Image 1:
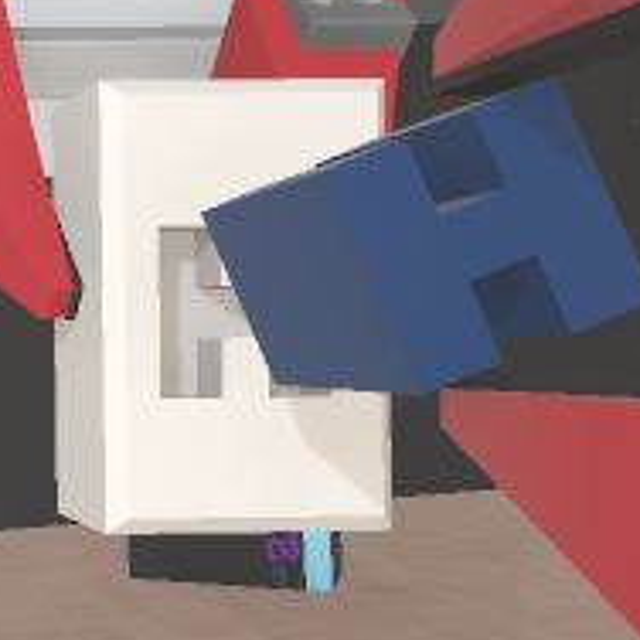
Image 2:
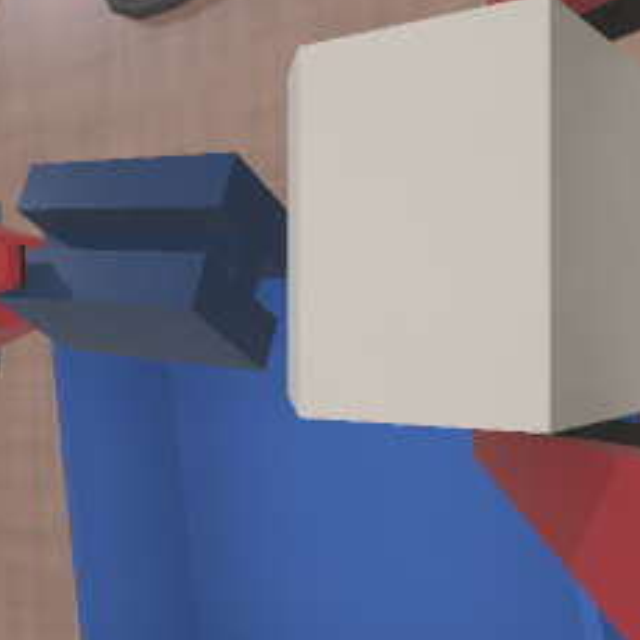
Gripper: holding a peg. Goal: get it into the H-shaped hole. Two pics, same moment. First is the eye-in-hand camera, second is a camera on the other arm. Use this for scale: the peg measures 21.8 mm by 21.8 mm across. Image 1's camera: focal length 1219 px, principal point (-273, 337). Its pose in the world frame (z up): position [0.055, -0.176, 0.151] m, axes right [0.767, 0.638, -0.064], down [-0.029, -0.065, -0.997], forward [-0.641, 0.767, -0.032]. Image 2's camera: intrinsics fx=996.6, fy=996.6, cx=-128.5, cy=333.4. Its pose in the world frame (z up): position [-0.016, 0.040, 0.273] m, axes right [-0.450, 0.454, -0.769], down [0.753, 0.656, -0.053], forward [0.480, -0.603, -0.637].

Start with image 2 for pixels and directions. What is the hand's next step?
Swing the peg's tail end 4.5° toward the bottom of the picture, pivoting on its tip. Turn it 22.2° clockwise, as seen from its tail end. Shift the peg 2 mm toward the top of the picture and 5 mm away from the viewer. Then slide it straight in.
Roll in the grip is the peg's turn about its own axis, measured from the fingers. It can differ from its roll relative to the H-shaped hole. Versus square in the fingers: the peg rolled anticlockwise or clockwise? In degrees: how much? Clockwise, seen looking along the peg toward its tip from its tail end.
22.2° anticlockwise
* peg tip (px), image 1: (326, 261)
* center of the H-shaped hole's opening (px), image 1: (244, 311)
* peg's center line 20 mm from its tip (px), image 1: (413, 247)
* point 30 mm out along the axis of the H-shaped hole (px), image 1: (373, 301)
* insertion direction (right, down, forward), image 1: [-0.02, 0.01, 1.00]
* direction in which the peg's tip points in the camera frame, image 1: [0.06, 0.01, 1.00]
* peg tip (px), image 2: (250, 265)
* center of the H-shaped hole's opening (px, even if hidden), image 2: (393, 241)
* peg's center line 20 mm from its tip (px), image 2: (121, 262)
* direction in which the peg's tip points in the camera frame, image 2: [0.67, 0.08, -0.74]
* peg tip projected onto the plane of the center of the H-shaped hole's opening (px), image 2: (376, 259)
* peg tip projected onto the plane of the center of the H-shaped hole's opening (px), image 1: (263, 270)
